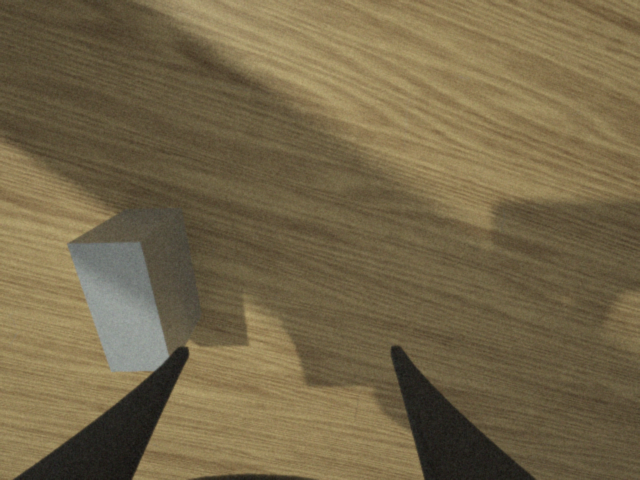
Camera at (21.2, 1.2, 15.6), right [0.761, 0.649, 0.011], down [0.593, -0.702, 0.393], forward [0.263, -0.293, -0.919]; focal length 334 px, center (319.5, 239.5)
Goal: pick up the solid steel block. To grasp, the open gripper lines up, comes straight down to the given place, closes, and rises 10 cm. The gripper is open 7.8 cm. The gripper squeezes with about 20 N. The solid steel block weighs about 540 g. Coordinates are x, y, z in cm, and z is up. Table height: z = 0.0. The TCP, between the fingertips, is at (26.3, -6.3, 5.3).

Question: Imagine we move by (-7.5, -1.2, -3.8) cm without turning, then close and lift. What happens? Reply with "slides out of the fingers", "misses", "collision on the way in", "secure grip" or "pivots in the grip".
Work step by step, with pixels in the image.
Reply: Open fingertips: (59, 222) and (235, 222)
Their height above the table: 1.5 cm
Way in: clear.
The fingers overlap it by 2.7 cm from their tips.
Width at the pads: 2.6 cm
Once gripped, the pads press on it head-on.
Weight: about 540 g
Center of mass: (148, 286), 3.0 cm horizontally from the middle of where it's gripped
The pads can hold that.
Answer: secure grip

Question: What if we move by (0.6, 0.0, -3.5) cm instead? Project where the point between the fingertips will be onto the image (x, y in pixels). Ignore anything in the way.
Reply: (304, 307)

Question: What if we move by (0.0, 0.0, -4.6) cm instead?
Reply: (296, 288)

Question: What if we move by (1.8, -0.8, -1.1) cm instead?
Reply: (312, 364)
